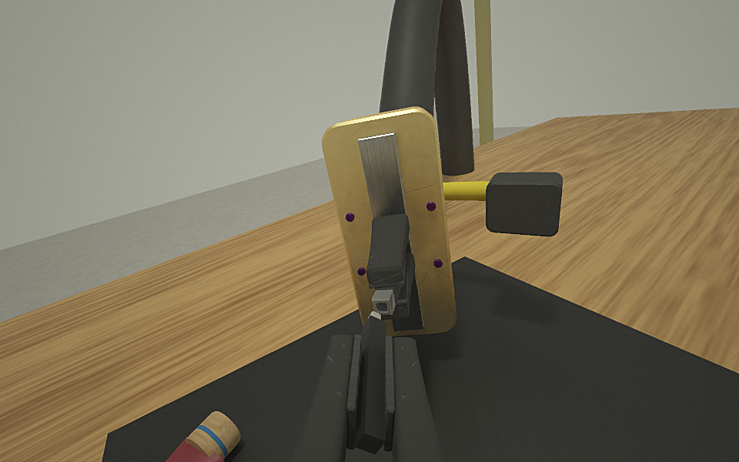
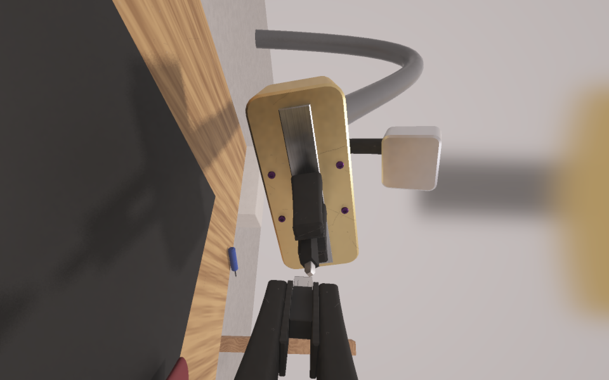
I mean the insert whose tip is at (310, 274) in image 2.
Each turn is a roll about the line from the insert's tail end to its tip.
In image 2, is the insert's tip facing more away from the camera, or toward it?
Toward
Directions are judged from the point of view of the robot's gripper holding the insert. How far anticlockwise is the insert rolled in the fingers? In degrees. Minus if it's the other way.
-26
